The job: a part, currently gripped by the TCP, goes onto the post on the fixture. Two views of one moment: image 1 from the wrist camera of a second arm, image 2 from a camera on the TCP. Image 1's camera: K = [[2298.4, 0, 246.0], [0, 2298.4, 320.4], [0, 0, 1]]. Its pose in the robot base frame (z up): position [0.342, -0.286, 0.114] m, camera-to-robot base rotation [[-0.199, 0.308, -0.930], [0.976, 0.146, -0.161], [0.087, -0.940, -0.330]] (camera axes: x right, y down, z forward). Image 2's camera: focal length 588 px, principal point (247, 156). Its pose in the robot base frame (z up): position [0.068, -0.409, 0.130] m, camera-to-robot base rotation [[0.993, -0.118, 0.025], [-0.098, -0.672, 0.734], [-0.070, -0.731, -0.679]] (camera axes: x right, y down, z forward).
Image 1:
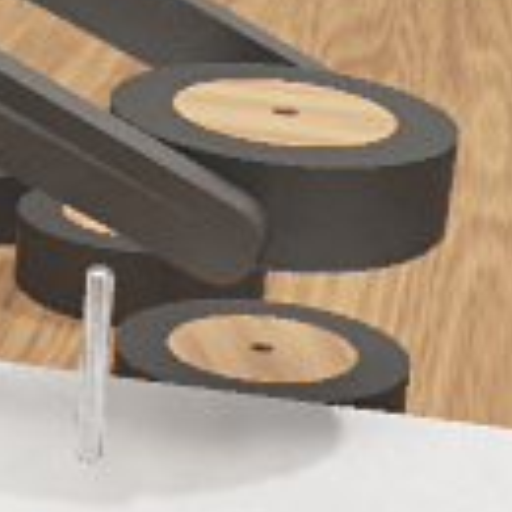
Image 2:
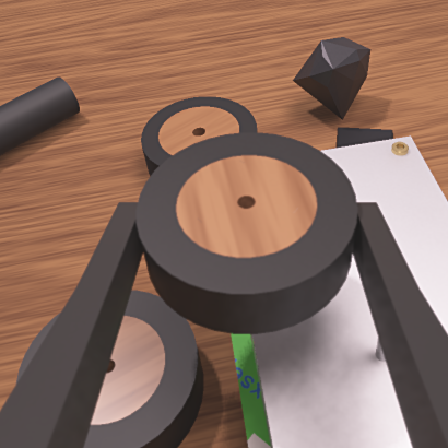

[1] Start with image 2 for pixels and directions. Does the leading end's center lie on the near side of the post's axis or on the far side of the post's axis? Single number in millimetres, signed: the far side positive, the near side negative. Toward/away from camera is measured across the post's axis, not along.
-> 9

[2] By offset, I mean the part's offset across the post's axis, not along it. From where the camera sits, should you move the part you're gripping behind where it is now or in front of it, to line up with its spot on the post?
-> In front

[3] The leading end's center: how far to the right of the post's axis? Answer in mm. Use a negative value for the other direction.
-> -29

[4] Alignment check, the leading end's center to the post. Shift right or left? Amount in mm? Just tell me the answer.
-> Right, 29 mm

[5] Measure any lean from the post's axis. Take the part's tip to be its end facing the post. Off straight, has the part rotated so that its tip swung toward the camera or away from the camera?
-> Toward the camera

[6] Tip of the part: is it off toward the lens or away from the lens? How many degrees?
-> Toward the lens, 2°

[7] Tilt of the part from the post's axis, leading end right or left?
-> Left

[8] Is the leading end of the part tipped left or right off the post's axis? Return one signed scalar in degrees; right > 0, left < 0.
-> -2
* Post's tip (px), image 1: (101, 269)
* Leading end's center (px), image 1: (273, 213)
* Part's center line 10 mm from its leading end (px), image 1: (282, 137)
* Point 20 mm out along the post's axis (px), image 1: (112, 101)
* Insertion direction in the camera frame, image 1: [-0.09, 0.94, 0.33]
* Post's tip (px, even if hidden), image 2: (392, 294)
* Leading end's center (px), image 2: (248, 245)
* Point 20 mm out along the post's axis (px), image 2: (404, 228)
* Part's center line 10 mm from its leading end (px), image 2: (247, 213)
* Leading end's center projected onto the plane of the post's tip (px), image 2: (249, 250)
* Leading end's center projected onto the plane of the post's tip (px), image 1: (272, 225)

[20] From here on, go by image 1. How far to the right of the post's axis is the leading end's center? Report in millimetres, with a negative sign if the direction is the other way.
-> 20

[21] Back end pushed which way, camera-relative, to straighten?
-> Away from the camera.
